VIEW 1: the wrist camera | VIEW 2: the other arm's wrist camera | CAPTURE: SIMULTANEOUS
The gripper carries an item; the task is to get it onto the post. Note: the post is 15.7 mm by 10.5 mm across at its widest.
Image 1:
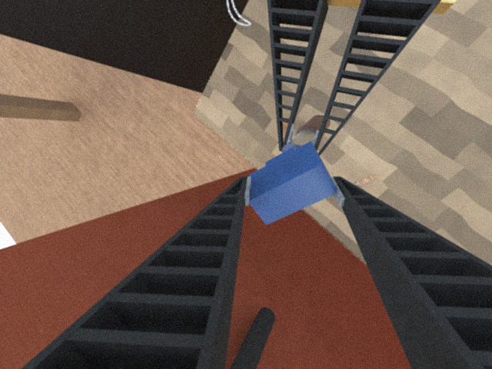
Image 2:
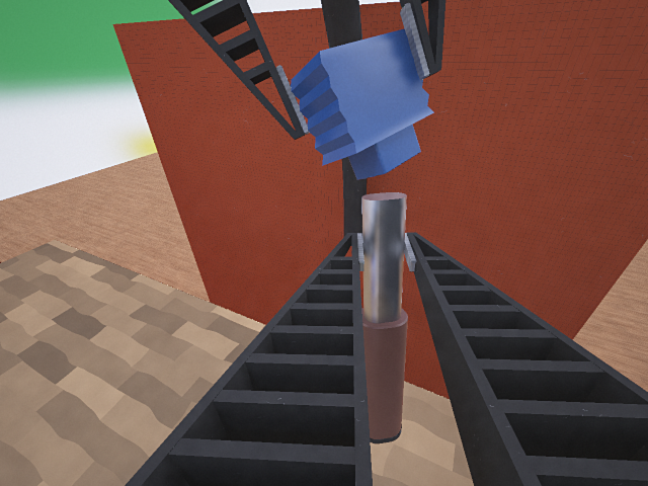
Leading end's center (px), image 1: (284, 164)
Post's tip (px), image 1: (294, 152)
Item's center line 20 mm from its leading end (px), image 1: (287, 179)
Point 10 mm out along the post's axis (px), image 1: (290, 157)
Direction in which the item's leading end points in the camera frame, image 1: [0.07, -0.51, 0.86]
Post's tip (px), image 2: (384, 196)
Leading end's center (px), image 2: (388, 166)
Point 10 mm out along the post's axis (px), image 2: (384, 167)
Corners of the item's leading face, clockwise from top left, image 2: (356, 180), (391, 160), (422, 151), (385, 173)
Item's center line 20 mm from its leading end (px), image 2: (368, 109)
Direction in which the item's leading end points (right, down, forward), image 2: [0.40, 0.86, 0.31]
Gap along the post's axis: 9.4 mm
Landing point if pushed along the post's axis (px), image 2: (388, 192)
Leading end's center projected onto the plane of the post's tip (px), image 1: (288, 159)
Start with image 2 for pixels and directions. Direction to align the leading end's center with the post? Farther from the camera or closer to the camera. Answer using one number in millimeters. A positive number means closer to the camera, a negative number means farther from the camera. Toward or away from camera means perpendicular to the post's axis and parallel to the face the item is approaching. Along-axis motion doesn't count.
5.8
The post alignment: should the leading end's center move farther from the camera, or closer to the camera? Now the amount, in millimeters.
5.8 mm closer
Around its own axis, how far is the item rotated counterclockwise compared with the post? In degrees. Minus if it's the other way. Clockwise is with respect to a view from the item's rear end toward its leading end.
31.1
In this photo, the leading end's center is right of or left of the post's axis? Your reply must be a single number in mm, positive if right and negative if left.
1.4
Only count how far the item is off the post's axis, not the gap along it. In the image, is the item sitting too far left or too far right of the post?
Right
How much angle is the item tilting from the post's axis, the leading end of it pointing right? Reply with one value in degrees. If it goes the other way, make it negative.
20.6
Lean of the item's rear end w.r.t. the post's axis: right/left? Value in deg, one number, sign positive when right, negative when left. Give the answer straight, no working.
-20.6
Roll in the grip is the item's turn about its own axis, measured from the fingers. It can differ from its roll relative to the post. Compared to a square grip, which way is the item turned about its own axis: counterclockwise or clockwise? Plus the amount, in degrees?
31.1° counterclockwise
